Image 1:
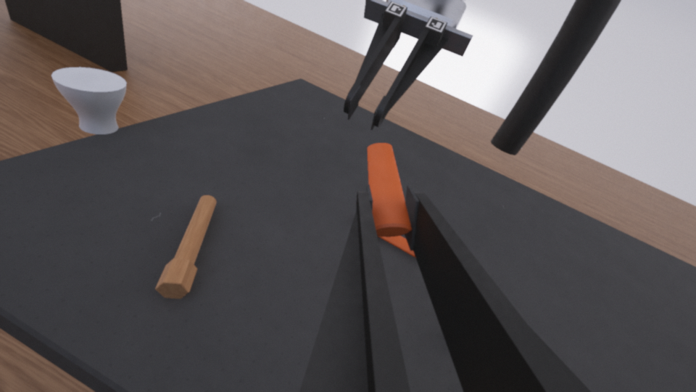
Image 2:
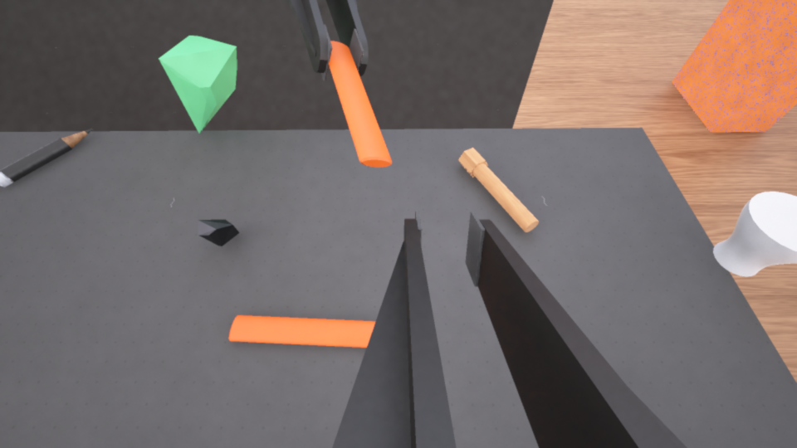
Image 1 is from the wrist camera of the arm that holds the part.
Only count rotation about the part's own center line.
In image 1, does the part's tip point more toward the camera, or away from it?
away
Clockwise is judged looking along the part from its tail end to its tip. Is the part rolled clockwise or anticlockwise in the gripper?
anticlockwise
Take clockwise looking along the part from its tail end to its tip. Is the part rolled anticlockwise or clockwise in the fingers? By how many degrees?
anticlockwise, 6°
